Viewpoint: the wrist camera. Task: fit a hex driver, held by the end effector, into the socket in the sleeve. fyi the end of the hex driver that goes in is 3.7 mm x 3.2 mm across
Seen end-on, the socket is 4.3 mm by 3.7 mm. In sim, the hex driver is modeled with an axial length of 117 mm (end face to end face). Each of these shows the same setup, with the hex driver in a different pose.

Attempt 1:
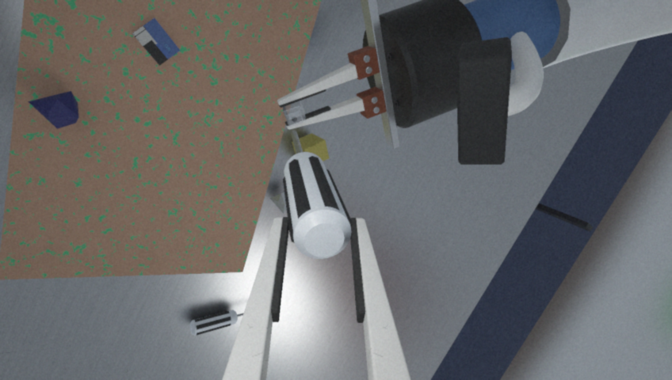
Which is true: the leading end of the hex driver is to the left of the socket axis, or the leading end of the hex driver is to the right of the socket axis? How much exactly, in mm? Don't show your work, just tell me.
left, 0.5 mm
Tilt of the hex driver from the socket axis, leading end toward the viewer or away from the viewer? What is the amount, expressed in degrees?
away, 7 degrees
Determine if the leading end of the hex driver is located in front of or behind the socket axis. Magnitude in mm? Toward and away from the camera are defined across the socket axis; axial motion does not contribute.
in front, 1.3 mm
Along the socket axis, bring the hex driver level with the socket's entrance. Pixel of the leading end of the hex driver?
[293, 117]

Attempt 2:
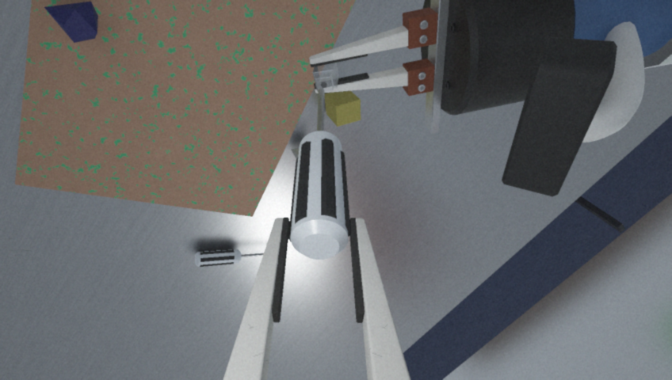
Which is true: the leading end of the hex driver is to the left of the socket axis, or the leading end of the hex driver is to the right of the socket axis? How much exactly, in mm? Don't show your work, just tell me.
left, 0.8 mm
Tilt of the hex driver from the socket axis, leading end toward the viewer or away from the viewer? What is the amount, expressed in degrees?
away, 4 degrees
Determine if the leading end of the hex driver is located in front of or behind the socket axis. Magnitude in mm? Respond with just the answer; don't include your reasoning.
behind, 1.0 mm
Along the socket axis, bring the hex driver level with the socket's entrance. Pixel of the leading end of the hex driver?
[322, 86]

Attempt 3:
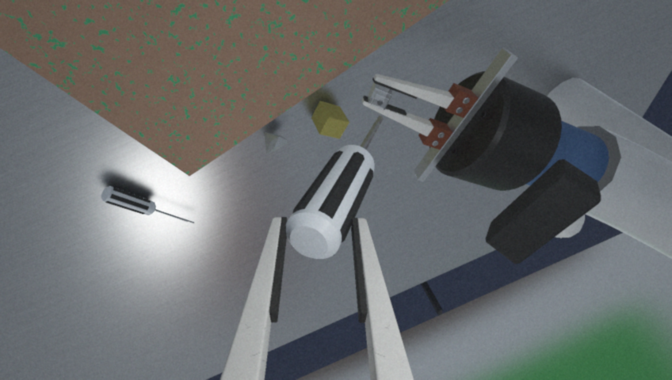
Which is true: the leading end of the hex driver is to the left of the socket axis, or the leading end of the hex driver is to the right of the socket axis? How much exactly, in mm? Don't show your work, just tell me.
right, 0.1 mm
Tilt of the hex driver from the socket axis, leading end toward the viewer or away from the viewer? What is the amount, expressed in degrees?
away, 6 degrees
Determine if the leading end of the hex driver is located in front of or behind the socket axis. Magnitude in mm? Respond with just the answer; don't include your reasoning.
in front, 2.9 mm
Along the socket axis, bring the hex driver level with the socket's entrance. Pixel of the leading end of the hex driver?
[380, 98]

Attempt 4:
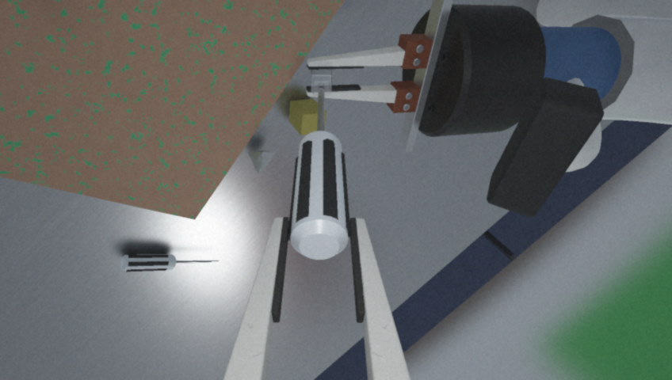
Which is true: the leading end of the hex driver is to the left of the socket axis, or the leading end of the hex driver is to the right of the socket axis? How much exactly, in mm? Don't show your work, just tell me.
0.0 mm
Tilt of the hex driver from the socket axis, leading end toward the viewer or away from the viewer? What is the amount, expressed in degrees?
0 degrees
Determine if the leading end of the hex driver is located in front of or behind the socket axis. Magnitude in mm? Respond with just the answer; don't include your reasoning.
0.0 mm
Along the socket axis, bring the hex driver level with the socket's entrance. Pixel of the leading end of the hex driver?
[321, 88]

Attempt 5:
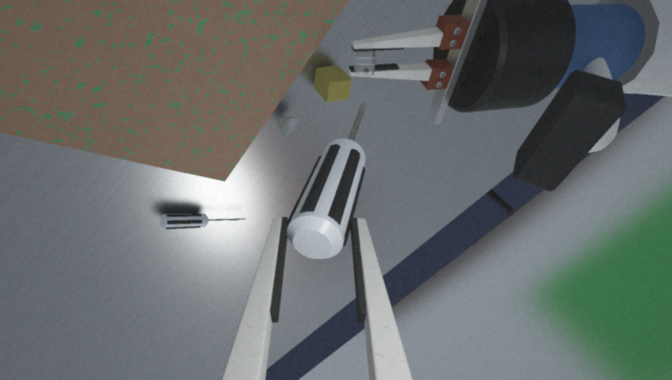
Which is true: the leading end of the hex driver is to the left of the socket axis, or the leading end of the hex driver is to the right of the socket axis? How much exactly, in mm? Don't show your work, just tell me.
left, 4.4 mm
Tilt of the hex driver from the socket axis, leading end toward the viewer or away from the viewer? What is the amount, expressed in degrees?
away, 15 degrees
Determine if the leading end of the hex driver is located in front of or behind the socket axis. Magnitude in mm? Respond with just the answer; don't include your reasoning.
behind, 4.5 mm
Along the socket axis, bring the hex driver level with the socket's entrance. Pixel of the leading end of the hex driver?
[360, 78]

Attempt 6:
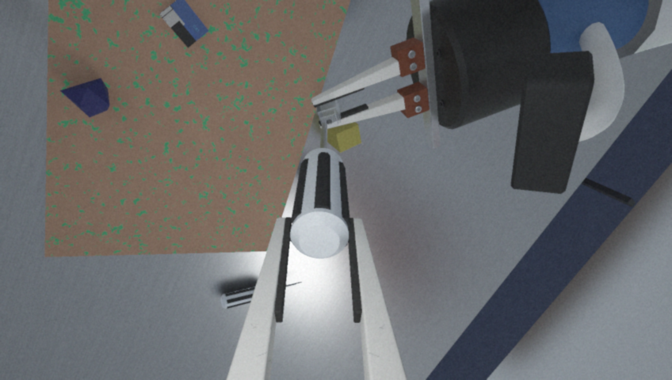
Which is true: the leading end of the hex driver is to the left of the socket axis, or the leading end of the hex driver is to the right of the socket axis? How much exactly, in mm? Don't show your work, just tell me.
left, 3.0 mm
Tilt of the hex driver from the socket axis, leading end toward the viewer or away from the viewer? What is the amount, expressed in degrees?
away, 12 degrees
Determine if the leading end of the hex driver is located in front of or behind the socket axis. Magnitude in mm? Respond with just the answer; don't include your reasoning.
in front, 1.7 mm
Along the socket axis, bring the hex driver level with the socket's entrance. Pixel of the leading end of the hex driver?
[324, 119]
